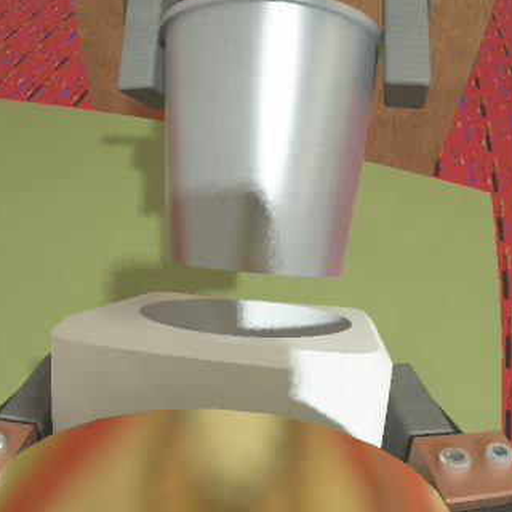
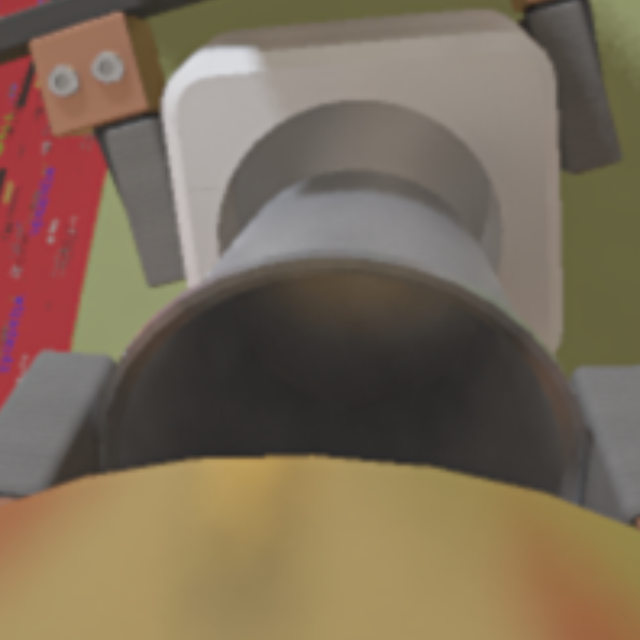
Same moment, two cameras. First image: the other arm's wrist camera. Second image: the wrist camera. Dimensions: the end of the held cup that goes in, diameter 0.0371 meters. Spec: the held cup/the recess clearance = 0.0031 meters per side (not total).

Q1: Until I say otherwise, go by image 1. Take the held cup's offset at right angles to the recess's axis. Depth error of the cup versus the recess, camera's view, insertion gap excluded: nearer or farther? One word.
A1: farther

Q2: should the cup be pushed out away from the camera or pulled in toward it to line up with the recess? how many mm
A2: pulled in toward the camera, 4.4 mm

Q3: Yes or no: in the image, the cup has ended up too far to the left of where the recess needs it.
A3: No

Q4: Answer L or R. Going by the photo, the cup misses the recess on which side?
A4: R

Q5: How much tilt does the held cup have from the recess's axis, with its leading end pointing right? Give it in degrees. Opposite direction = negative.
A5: -1

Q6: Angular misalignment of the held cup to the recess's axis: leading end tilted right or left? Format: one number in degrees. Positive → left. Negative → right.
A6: 1
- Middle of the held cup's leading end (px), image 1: [254, 265]
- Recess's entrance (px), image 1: [245, 314]
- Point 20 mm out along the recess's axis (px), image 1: [251, 216]
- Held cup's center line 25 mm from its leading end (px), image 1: [264, 148]
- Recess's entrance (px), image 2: [359, 241]
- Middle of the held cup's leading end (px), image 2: [358, 294]
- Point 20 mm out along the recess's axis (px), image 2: [357, 292]
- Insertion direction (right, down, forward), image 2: [0.04, -0.28, 0.96]
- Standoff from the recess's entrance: 0.98 cm
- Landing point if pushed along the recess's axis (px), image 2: [359, 269]
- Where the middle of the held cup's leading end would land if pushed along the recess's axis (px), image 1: [251, 311]
